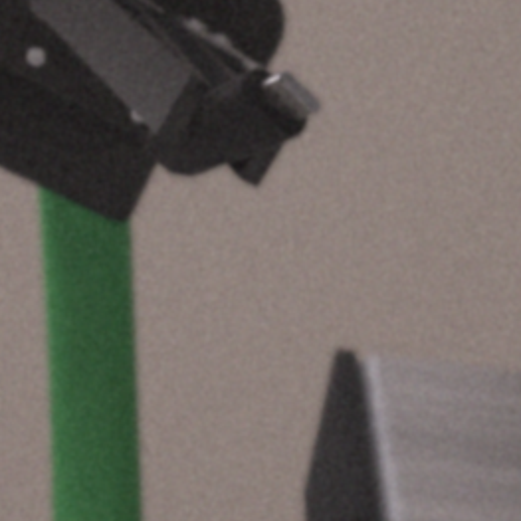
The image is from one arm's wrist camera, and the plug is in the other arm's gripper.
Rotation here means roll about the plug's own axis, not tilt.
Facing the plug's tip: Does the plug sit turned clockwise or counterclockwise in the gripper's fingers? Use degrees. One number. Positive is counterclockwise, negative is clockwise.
-16
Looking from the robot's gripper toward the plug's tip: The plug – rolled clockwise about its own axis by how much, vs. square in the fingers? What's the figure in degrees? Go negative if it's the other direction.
-16
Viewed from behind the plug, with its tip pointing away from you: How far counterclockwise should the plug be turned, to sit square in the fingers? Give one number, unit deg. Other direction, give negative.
-16
